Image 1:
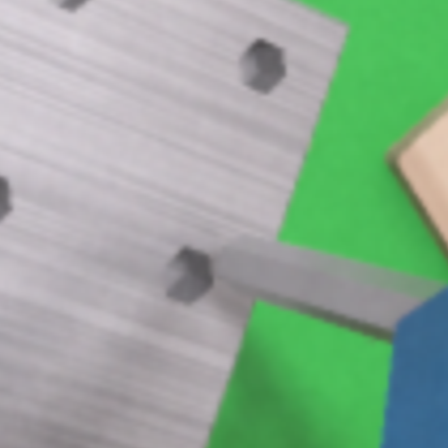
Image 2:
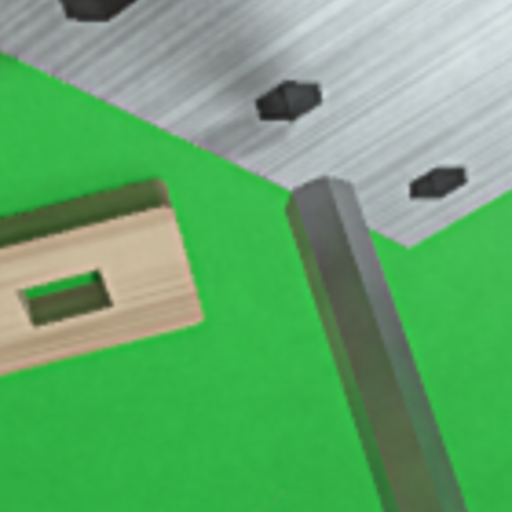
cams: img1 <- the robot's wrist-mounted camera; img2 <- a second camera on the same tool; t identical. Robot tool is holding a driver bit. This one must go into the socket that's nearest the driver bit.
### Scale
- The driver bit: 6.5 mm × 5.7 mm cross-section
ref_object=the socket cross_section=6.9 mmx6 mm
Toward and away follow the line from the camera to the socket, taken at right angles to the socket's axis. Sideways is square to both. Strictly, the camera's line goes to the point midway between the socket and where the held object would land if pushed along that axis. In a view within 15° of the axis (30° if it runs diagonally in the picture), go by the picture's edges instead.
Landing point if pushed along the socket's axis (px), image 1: (212, 251)
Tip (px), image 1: (240, 262)
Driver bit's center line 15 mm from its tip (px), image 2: (367, 340)
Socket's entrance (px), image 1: (188, 275)
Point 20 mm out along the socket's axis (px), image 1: (265, 312)
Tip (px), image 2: (316, 192)
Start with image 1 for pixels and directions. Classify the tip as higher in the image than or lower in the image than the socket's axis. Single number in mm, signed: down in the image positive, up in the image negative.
-4
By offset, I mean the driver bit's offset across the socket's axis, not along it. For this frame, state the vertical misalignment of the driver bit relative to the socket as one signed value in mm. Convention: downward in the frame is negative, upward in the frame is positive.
+4 mm
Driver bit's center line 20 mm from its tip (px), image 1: (329, 288)
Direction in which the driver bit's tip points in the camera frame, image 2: [-0.25, -0.83, 0.50]
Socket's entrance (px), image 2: (289, 101)
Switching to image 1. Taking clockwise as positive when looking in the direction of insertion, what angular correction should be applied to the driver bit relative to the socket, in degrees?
-19.9°
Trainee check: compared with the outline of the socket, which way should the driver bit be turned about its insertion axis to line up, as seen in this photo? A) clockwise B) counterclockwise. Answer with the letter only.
B
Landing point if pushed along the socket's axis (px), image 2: (295, 124)
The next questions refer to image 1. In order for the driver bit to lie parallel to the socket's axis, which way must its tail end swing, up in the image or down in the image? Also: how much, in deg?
3.0° down
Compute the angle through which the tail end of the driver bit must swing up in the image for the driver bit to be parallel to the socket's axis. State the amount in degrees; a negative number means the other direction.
-3.0
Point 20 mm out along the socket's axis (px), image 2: (348, 293)
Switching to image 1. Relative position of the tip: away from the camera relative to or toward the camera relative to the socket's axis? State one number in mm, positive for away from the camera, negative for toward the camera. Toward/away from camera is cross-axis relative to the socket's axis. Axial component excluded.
2
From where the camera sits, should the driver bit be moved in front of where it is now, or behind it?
in front
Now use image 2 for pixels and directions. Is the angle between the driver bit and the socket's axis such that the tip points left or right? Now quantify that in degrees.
1.5° left
